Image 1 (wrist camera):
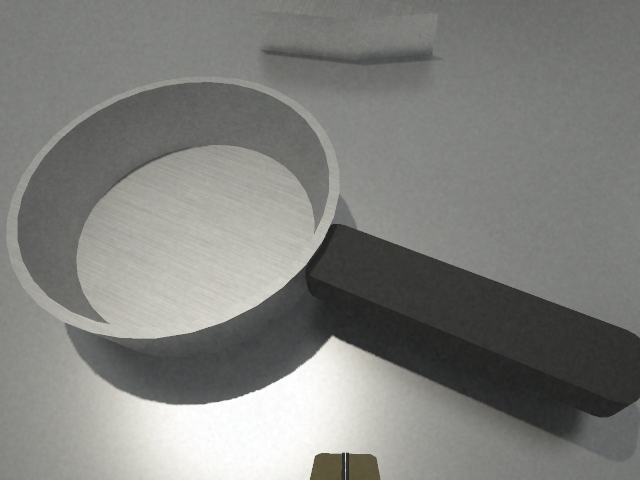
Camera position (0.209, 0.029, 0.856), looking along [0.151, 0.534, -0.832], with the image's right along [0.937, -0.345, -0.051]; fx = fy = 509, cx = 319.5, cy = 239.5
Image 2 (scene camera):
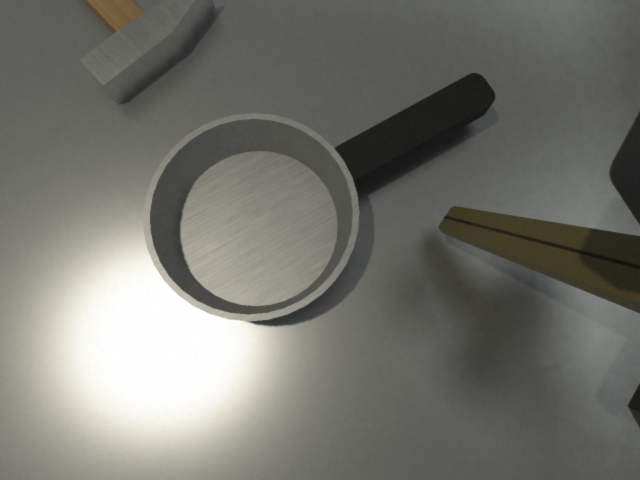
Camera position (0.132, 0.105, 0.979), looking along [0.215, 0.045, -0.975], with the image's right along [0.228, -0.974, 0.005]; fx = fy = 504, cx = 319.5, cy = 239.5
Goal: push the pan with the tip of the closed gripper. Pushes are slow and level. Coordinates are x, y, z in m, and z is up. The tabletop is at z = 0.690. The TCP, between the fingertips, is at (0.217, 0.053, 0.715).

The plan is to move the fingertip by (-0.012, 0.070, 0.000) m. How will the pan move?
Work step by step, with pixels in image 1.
The push goes from (345, 459) to (233, 259).
In image 1, it goes mostly up.
The center of mass is at (212, 228). Projected to the push's height, it's at (203, 207).
The push's line passes through the center of mass.
Pushing up, through the center of mass, slides it with almost no turn.
Answer: It slides along with almost no turn.

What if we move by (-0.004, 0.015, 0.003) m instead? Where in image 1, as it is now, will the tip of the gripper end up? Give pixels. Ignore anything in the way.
(311, 405)
